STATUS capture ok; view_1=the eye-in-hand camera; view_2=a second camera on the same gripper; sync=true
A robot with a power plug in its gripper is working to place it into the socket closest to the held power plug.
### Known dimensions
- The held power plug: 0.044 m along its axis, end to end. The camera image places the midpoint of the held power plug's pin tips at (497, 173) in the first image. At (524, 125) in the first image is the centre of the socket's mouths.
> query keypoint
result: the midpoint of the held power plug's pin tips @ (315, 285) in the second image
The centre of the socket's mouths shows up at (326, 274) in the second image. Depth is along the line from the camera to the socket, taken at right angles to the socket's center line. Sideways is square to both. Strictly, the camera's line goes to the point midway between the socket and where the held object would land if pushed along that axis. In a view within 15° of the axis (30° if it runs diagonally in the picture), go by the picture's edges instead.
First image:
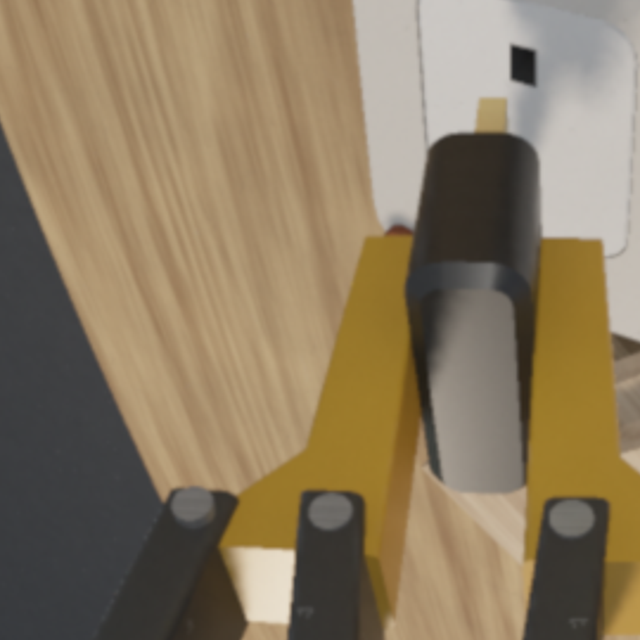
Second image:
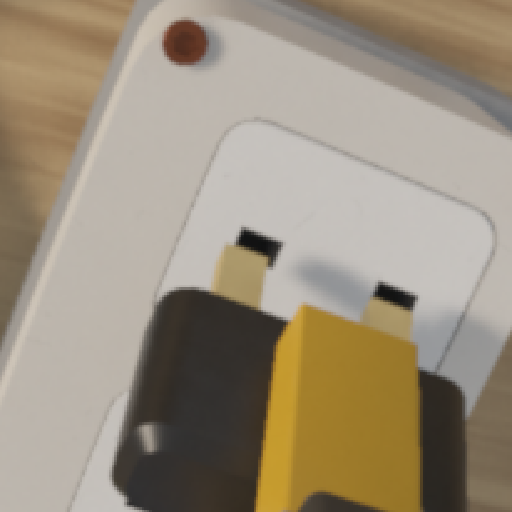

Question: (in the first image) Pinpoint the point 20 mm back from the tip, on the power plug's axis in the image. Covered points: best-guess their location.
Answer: (488, 266)
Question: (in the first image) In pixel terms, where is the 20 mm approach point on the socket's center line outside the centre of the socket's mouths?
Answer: (461, 203)
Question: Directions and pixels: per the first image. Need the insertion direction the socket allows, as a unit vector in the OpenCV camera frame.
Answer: [0.43, -0.56, 0.71]
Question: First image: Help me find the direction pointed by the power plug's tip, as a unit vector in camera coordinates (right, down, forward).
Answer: [0.03, -0.63, 0.77]
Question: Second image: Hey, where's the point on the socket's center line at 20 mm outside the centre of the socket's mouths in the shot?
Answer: (343, 320)
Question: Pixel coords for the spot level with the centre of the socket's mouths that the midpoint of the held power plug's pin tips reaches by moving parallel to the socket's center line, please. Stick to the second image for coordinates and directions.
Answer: (308, 267)
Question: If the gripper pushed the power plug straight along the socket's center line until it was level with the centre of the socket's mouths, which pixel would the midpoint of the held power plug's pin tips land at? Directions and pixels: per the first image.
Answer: (523, 140)
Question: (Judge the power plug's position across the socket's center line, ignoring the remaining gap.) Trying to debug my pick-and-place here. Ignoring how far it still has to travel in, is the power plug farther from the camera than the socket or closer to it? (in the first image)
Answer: Farther
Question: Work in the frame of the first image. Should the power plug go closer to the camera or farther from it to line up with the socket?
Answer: Closer
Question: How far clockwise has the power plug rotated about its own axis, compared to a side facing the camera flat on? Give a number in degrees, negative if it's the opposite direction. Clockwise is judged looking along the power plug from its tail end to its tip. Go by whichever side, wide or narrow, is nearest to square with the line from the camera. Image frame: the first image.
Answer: -7.0
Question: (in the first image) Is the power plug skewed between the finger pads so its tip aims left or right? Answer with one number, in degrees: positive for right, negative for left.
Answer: 0.0
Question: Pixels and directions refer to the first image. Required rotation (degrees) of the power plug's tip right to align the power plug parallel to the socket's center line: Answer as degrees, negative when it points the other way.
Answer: 20.3
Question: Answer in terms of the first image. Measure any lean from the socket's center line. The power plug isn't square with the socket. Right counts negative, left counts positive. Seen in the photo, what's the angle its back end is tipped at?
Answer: -20.3°
